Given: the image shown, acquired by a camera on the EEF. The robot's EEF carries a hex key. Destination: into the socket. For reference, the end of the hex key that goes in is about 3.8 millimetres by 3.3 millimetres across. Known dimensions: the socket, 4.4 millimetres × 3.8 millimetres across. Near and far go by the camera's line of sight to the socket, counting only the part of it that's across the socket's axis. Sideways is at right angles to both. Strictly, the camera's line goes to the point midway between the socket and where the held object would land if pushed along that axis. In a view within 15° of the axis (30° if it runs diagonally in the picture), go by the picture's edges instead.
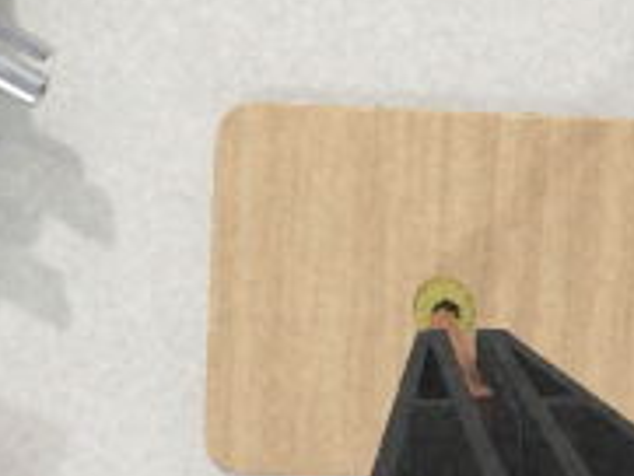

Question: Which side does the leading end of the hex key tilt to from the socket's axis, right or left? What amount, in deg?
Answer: Hard to tell from this view: somewhere between 16° left and 21° right. I'd look again from closer, or from another side.
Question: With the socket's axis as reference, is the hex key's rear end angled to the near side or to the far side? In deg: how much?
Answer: Hard to tell from this view: somewhere between 10° to the near side and 28° to the far side. I'd look again from closer, or from another side.
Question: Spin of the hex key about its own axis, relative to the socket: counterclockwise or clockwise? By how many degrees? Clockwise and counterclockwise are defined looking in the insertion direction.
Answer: Hard to tell from this view: probably between 7° clockwise and 23° counterclockwise. I'd look again from closer, or from another side.
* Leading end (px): [441, 321]
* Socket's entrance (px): [446, 314]
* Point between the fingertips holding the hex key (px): [460, 378]
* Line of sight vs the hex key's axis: 16°
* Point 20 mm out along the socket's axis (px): [463, 358]
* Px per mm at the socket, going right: 7.4
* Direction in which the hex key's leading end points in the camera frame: [-0.09, -0.11, 0.99]
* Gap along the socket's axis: 3.5 mm
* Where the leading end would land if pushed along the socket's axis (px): [439, 314]
